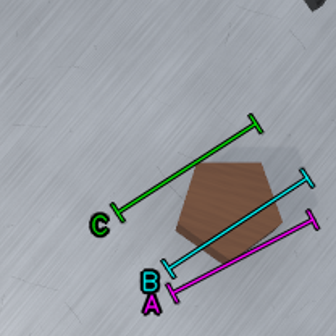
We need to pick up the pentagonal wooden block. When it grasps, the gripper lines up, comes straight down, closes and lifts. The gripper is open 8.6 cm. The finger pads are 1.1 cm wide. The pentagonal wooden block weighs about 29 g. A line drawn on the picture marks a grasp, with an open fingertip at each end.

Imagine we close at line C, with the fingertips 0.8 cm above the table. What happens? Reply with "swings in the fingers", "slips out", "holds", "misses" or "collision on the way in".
slips out
